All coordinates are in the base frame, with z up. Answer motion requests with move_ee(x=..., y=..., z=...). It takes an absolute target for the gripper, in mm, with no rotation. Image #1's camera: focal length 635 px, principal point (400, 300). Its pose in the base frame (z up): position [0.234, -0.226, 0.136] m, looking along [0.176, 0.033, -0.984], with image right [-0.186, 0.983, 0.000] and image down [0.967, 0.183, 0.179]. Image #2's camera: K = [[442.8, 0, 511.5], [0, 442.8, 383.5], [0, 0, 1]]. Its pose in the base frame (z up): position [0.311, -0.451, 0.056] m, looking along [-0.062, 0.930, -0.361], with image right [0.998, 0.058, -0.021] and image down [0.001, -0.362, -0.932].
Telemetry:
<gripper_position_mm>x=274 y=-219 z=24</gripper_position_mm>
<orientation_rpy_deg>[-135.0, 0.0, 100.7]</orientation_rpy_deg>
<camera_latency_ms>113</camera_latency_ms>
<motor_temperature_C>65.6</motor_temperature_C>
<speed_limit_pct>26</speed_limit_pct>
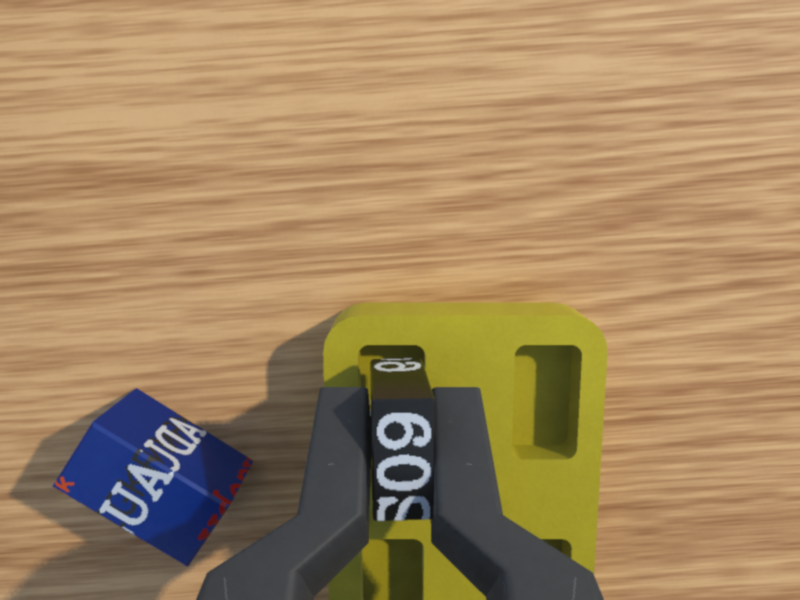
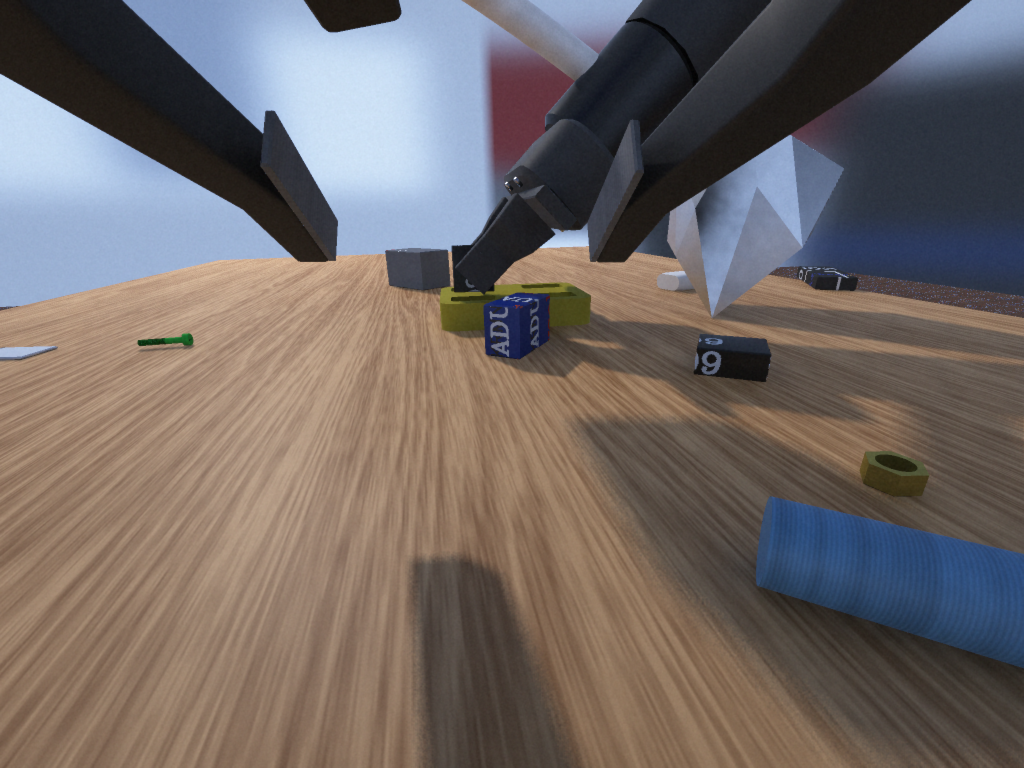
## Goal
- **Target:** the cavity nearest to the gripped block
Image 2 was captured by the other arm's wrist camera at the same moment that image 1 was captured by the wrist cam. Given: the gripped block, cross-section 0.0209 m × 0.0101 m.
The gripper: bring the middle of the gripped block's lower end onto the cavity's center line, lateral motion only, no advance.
move_ee(x=274, y=-220, z=24)
